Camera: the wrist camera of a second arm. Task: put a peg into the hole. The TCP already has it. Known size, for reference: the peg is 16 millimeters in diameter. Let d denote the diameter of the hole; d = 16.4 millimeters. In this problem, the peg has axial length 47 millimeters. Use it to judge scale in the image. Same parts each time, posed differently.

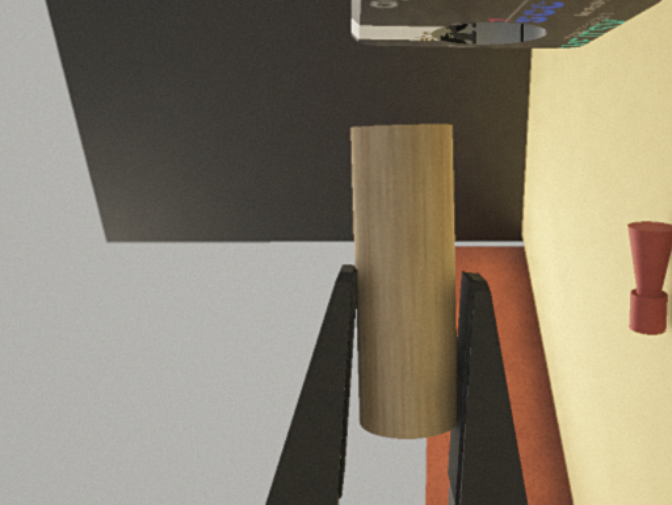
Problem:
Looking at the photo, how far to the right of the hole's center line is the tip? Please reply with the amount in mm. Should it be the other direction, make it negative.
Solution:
-12.8
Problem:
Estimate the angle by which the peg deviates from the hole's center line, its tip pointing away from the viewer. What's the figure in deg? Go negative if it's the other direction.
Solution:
-3
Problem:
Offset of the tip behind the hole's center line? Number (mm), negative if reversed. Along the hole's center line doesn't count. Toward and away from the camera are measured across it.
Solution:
+10.5
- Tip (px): (401, 126)
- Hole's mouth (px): (488, 34)
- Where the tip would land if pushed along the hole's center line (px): (402, 47)
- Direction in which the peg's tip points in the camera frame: [-0.03, -1.00, -0.06]
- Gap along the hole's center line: 12.4 mm

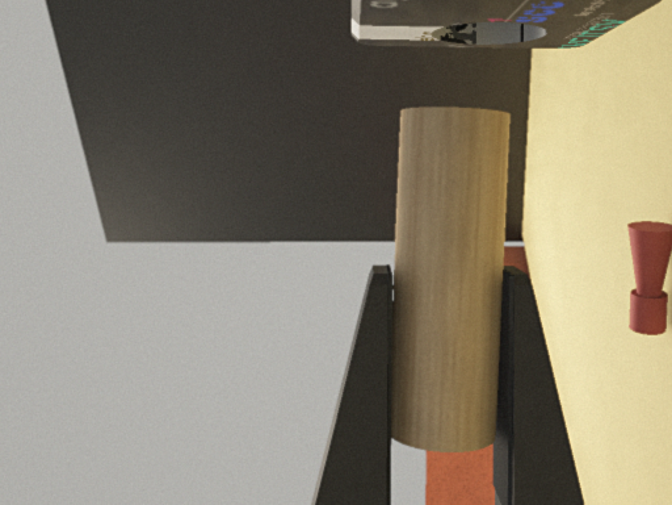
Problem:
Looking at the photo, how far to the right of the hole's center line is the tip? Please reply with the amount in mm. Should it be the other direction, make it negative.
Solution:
-4.7
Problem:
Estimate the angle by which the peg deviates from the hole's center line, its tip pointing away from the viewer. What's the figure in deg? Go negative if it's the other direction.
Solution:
+1
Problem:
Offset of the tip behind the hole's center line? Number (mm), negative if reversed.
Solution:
+2.8
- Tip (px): (455, 113)
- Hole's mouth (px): (488, 34)
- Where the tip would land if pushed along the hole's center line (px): (455, 38)
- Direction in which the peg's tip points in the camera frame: [0.04, -1.00, -0.01]
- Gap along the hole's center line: 11.0 mm

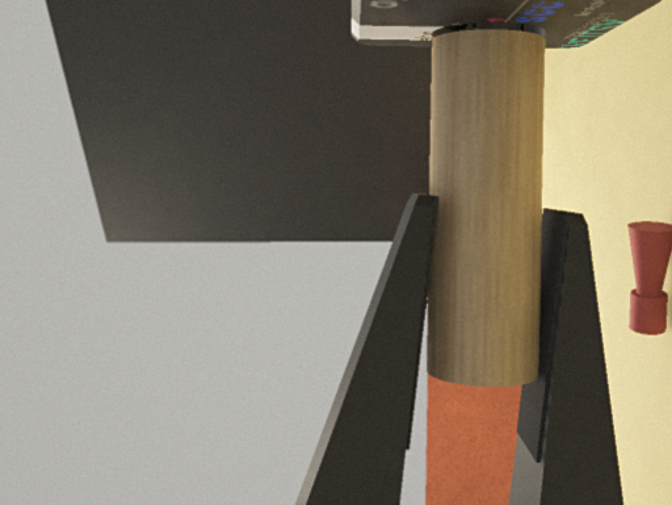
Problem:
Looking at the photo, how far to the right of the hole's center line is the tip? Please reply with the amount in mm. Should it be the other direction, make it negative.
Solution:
0.0
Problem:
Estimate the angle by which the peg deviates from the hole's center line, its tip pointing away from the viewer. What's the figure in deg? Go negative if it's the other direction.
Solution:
0
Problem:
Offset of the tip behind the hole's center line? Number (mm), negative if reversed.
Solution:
0.0
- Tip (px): (488, 40)
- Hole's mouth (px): (488, 34)
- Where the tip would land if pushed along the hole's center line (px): (488, 34)
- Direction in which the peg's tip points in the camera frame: [0.02, -1.00, -0.01]
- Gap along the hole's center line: 1.0 mm

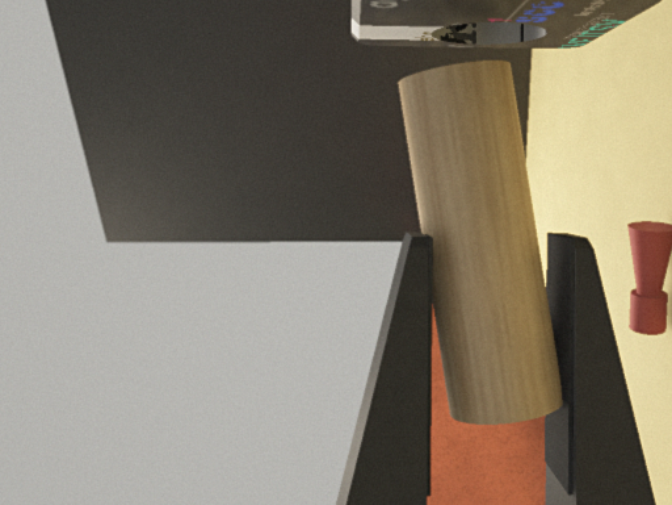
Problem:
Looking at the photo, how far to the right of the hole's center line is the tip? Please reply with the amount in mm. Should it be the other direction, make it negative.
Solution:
-4.8
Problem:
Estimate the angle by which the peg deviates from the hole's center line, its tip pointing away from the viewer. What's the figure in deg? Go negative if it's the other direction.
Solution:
+1
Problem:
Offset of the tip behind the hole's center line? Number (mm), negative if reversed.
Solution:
-1.2
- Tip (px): (453, 74)
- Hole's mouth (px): (488, 34)
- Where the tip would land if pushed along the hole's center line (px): (454, 32)
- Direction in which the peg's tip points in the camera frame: [-0.15, -0.99, 0.02]
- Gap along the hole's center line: 5.8 mm

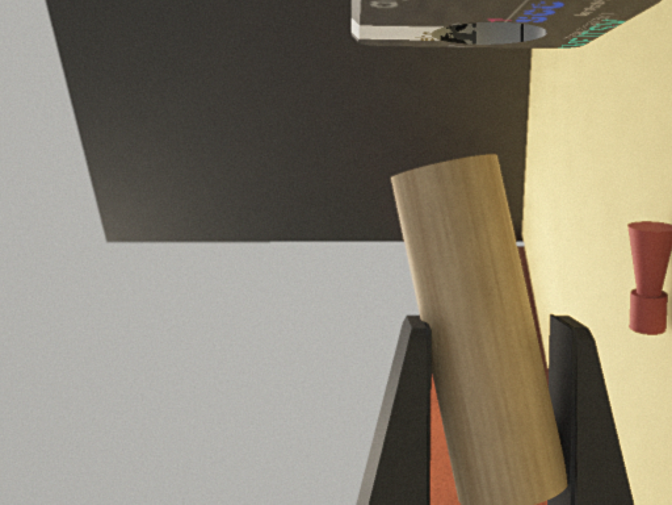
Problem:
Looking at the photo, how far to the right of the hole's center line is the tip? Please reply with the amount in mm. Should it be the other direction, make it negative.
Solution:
-6.2
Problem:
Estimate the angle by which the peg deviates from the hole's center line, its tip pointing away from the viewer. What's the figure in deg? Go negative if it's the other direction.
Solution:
+4
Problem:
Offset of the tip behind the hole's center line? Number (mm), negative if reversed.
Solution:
+3.3
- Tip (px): (443, 167)
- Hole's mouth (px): (488, 34)
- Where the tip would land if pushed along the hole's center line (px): (445, 39)
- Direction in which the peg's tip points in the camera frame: [-0.20, -0.98, 0.08]
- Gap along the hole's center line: 18.9 mm

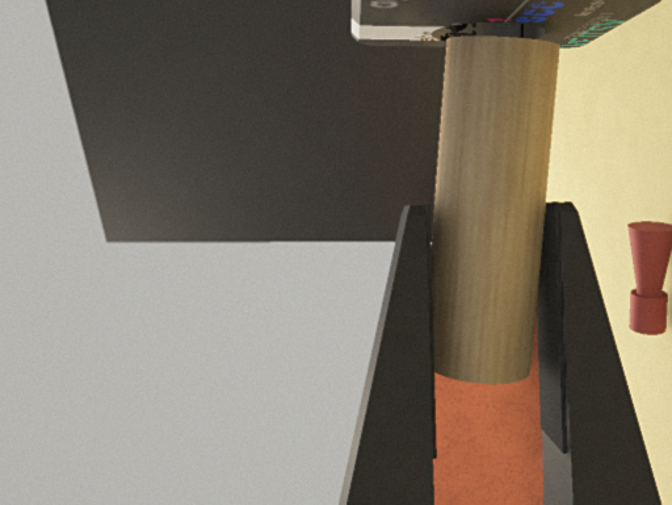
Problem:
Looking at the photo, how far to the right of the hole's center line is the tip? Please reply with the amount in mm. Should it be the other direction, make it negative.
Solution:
+2.1
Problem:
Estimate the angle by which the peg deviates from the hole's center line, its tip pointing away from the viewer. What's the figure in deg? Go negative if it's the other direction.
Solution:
-4
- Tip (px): (503, 42)
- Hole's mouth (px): (488, 34)
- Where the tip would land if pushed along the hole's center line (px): (503, 34)
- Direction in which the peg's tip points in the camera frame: [0.07, -0.99, -0.10]
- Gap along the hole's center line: 1.3 mm

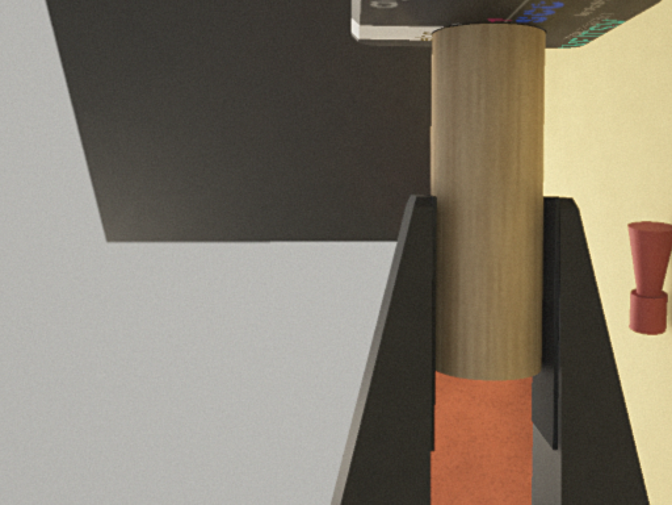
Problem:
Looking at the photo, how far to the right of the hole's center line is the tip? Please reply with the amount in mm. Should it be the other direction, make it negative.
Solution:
0.0
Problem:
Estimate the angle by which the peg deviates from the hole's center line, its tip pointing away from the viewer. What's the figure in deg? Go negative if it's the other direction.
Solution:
0
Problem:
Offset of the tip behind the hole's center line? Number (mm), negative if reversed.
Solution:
0.0
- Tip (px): (488, 35)
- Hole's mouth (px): (488, 34)
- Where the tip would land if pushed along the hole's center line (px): (488, 34)
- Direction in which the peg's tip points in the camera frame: [0.01, -1.00, -0.01]
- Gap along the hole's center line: 0.2 mm

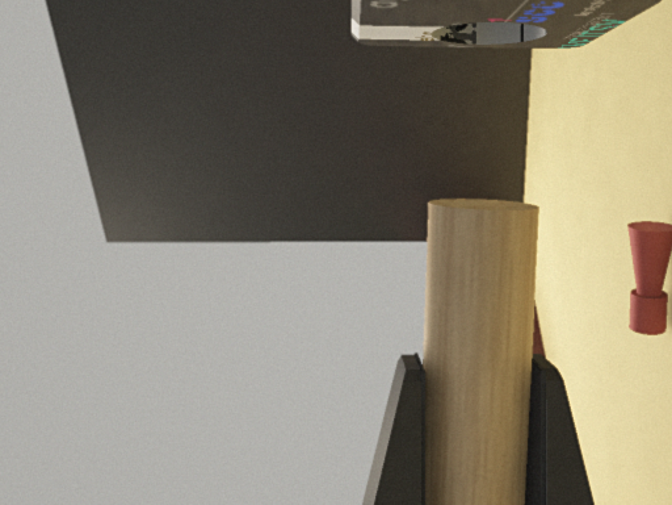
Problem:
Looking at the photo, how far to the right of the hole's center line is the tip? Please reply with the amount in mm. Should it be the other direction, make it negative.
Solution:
-0.4
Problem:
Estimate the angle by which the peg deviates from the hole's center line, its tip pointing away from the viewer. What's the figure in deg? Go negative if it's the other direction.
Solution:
-4
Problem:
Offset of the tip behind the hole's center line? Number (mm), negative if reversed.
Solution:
+1.9
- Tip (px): (483, 204)
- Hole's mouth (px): (488, 34)
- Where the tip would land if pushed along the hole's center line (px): (485, 36)
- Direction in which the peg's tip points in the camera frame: [0.03, -1.00, -0.08]
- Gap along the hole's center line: 24.3 mm
